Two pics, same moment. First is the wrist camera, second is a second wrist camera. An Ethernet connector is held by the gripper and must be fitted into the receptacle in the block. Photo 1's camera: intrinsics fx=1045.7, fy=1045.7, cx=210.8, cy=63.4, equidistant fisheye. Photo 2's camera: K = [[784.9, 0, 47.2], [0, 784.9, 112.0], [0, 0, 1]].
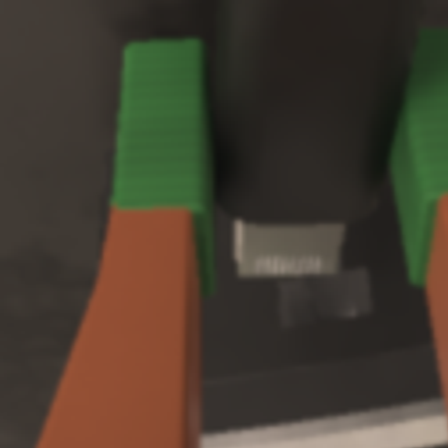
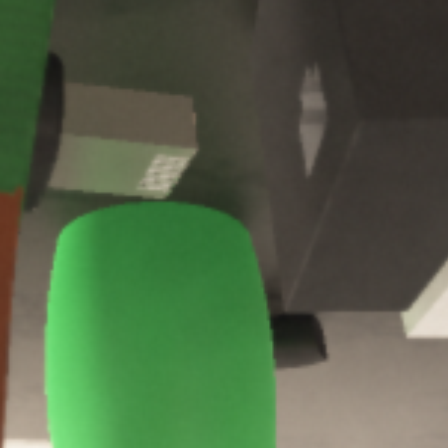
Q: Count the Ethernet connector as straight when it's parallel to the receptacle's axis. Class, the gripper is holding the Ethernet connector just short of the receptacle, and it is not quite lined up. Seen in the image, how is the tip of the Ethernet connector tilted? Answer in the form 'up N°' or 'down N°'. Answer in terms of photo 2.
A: down 7.8°
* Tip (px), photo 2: (179, 149)
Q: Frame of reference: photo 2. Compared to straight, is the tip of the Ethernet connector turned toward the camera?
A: No
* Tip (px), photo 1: (284, 253)
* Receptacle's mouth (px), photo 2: (312, 122)
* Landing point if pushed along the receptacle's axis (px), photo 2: (310, 146)
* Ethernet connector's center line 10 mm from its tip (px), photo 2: (92, 140)
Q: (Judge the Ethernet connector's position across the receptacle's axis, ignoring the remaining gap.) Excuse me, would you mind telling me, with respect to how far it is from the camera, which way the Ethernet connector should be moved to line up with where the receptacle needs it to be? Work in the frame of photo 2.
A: Nearer the camera
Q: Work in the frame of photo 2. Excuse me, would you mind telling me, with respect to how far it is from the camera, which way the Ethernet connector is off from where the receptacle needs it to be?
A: Too far from the camera
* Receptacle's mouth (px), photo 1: (324, 297)
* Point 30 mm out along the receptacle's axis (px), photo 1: (275, 160)
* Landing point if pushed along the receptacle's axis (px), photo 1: (307, 311)
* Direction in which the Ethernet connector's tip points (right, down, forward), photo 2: [0.98, 0.11, 0.14]
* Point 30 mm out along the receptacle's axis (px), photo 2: (39, 130)
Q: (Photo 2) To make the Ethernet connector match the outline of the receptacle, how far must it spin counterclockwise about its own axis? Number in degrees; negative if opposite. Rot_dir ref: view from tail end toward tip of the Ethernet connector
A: 0.0
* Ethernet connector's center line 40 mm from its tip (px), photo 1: (318, 11)
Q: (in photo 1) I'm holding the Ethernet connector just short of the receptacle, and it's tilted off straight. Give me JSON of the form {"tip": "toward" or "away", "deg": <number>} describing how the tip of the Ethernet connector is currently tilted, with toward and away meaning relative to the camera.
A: {"tip": "away", "deg": 4.7}
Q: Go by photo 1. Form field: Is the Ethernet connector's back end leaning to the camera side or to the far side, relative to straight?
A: The back end leans 4.7° to the camera side.
